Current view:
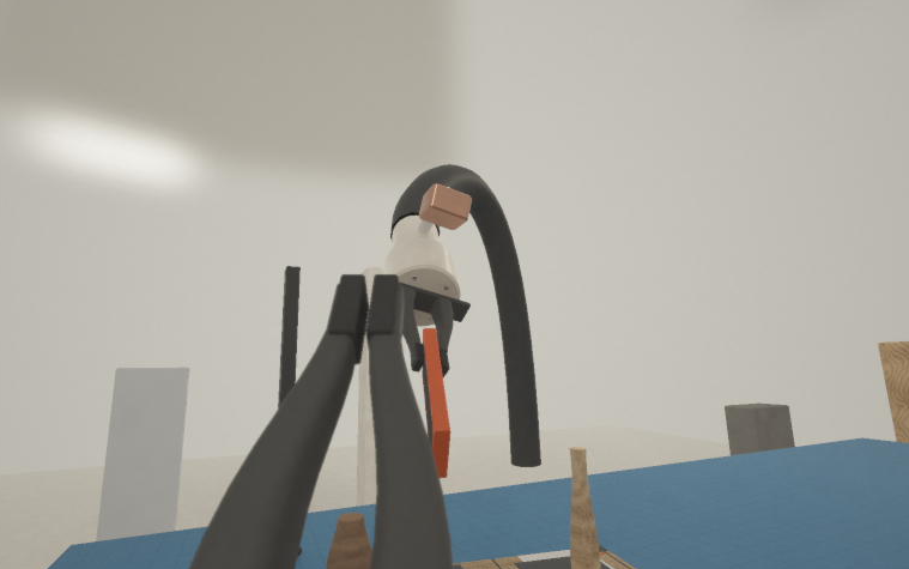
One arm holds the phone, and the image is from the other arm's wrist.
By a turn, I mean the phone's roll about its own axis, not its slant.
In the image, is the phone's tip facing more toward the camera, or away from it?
toward
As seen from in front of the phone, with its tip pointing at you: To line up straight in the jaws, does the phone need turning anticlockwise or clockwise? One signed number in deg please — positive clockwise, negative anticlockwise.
21
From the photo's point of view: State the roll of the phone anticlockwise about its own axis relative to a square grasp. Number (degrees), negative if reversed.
21
